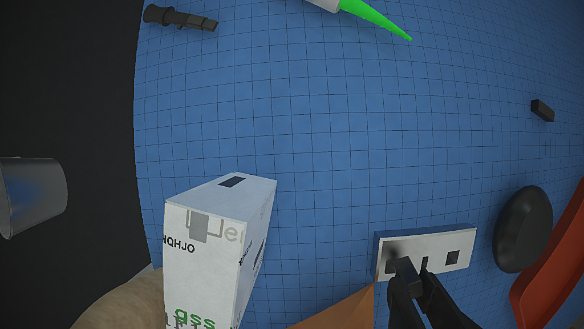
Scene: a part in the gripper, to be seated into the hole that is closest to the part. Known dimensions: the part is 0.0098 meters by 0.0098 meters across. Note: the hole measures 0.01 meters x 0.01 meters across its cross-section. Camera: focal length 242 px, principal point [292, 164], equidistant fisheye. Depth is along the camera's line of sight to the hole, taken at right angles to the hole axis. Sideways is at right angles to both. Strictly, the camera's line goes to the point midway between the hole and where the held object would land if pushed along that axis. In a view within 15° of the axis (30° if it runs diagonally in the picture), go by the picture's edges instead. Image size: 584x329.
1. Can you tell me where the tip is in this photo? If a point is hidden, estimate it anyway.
[401, 264]

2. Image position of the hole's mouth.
[393, 266]

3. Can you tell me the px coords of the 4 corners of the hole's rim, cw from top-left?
[386, 259], [402, 258], [399, 272], [384, 274]

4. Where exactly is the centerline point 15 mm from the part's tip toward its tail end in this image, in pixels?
[407, 277]

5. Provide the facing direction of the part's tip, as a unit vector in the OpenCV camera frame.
[0.21, -0.07, 0.98]

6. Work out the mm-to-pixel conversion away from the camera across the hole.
1.3

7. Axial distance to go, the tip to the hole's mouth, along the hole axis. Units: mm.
5.4 mm

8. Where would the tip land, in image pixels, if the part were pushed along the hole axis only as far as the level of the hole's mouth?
[398, 260]

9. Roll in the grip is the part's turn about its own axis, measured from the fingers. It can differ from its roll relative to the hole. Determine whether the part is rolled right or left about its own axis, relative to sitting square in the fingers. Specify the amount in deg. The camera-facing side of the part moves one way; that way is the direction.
left, 19 degrees

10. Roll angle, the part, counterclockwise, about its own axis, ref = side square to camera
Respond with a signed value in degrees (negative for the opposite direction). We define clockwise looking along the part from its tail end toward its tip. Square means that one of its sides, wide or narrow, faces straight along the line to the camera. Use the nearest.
-10

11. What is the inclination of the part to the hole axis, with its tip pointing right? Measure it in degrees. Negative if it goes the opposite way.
7

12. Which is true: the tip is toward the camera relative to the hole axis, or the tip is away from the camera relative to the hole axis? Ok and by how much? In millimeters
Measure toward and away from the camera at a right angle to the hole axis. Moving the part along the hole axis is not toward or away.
toward, 0.8 mm

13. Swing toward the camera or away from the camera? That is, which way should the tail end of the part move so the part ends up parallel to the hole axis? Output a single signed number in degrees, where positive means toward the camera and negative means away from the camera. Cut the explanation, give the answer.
-6

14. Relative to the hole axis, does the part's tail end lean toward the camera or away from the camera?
toward

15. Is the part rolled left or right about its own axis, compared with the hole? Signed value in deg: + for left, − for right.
19

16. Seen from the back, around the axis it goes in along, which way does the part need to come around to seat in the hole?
Clockwise
